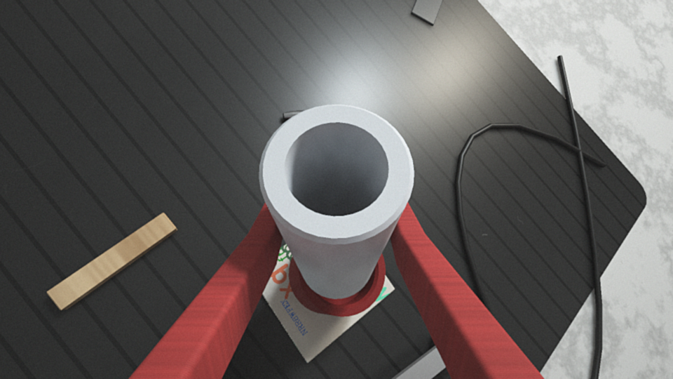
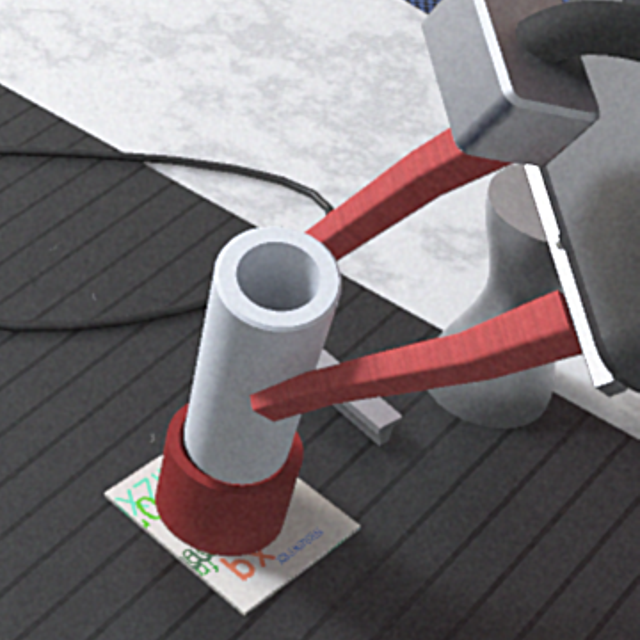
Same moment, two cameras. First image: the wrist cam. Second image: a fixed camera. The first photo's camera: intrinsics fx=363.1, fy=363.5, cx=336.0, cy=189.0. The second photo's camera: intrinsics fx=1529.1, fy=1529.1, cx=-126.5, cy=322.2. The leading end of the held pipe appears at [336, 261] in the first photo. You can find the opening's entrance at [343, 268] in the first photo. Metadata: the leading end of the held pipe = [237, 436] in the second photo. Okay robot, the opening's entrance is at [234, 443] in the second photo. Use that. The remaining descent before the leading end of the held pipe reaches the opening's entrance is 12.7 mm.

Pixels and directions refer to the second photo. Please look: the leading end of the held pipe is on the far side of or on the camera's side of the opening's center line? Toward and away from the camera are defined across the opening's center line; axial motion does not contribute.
Camera's side
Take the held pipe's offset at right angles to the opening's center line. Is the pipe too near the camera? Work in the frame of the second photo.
Yes
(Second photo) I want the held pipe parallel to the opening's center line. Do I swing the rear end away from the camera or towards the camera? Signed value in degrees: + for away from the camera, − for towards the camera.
17
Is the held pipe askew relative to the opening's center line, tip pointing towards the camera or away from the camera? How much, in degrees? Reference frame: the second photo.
Away, 17°
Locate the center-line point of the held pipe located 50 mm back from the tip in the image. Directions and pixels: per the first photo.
[336, 236]
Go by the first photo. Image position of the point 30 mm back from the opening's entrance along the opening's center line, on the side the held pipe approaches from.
[360, 264]
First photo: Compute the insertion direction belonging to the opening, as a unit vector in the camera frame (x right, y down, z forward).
[-0.27, 0.28, 0.92]
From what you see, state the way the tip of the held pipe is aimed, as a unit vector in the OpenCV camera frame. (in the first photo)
[0.00, 0.39, 0.92]
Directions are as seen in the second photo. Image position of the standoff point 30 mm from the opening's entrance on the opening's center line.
[248, 390]
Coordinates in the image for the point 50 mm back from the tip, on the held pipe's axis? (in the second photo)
[253, 374]
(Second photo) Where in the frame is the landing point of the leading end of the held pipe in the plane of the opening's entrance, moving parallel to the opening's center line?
[231, 458]
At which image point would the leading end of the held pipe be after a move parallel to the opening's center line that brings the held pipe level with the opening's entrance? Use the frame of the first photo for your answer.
[330, 263]
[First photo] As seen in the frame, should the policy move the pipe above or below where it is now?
Below
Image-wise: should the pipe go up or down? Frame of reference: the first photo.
Down
